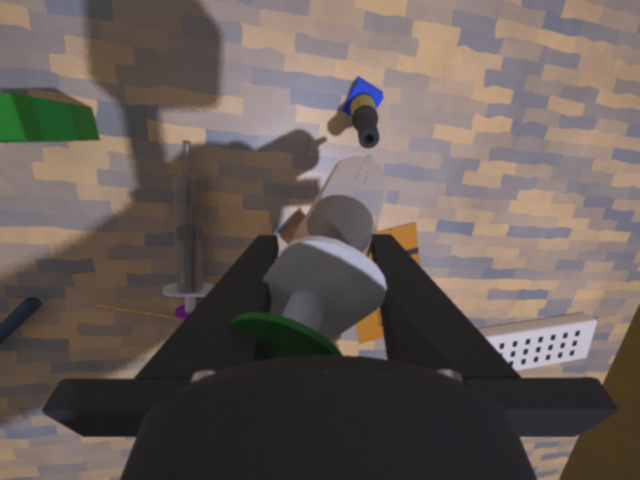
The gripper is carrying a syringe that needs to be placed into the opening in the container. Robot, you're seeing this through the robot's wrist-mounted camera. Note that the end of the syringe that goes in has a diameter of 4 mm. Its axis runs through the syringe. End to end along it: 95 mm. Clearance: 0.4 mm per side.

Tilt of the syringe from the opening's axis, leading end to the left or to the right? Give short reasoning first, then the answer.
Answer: Leading end at (369, 158)
50 mm back along its center line: (339, 228)
If it were straight, that would be at (383, 233)
The difference has a component of 42.2 px to the left
At about 3.19 px/mm, that's 42.2 / 3.19 = 13.2 mm
Its tail end leans asin(13.2 / 50) = 15° that way, so its leading end points to the right
So: Right
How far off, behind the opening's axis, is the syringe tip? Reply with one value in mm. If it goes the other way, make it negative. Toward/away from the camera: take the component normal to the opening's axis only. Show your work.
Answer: Leading end at (369, 158), opening at (369, 139)
Gap along the axis ≈ 15.5 mm
Pushed straight in, it lands at (366, 142)
Its miss has a component of 2.8 px away from the viewer
Scale that way ≈ 2.01 px/mm
Offset = 2.8 / 2.01 = 1.4 mm
So: +1.4
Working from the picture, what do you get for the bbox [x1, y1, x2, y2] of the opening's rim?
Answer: [364, 134, 374, 143]
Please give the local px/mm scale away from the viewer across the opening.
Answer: 2.0
